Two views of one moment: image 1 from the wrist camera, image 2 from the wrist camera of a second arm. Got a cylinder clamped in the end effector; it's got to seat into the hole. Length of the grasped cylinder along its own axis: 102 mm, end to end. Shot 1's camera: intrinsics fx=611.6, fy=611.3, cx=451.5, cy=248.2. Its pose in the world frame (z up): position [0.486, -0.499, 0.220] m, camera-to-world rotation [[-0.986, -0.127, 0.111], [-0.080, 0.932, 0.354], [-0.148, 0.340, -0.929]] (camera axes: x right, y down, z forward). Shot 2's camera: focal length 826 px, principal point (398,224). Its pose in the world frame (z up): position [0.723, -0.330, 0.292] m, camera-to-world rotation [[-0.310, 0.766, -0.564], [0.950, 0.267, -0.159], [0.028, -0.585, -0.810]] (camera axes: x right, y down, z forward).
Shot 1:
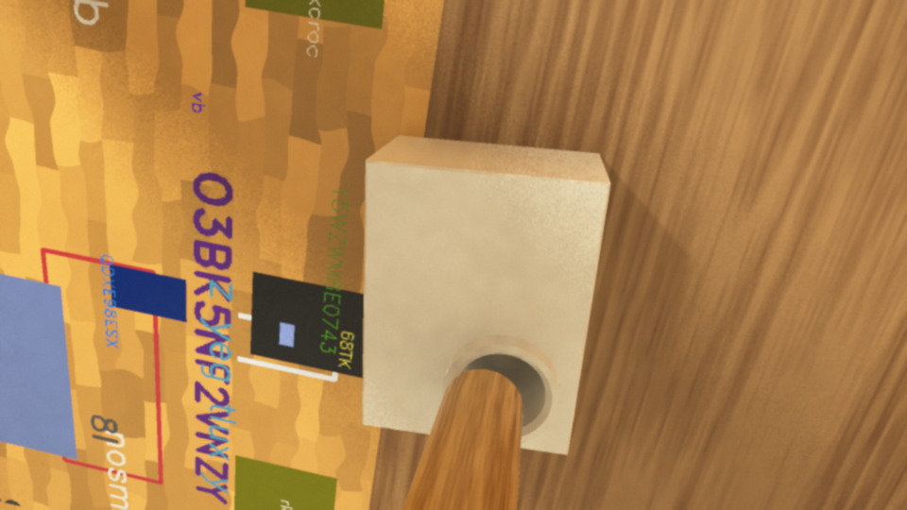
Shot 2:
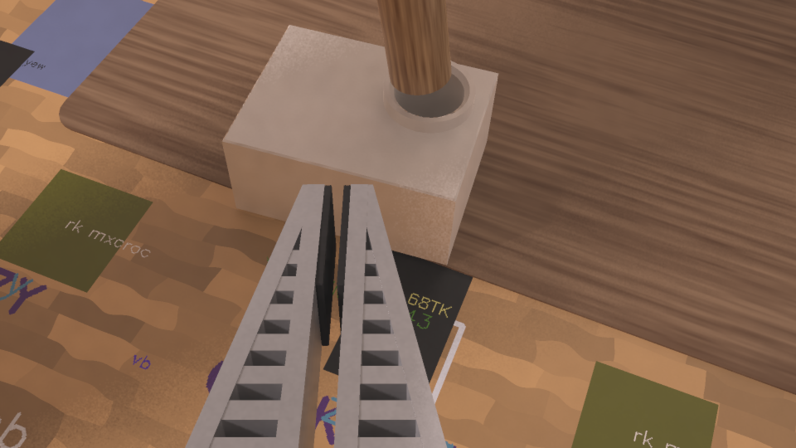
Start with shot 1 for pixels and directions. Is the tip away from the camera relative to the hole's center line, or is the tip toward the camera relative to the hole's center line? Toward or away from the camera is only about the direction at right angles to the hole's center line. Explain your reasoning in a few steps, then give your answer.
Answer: Shot 1: tip at (482,407), hole at (500,396)
Shot 2: tip at (420,73), hole at (429,88)
Let g be the gap along the axis, d the offset away from shot 1's camera, and s the offset to the right in shot 1
s ≈ -4.9 mm
In shot 1 it looks 3.9 mm out along the axis: 0.56 g + 0.83 d + 0.02 s = 3.9
In shot 2 it looks 5.3 mm out along the axis: 0.71 g - 0.18 d + 0.68 s = 5.3
Solving: g = 11.4 mm, d = -2.9 mm
So: toward
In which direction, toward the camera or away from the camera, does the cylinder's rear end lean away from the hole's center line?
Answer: toward
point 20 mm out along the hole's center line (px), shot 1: (495,435)
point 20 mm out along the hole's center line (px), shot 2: (432,51)
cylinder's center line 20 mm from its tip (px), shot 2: (415,33)
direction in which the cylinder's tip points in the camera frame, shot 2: [0.12, 0.61, 0.78]
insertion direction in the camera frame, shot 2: [-0.03, 0.59, 0.81]
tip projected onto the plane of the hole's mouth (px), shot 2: (419,94)
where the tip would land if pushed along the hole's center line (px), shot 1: (486,386)
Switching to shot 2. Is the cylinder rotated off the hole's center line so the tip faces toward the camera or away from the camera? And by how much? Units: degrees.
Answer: 2 degrees toward
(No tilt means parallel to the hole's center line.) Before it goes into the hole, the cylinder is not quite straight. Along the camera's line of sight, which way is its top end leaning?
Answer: Away from the camera
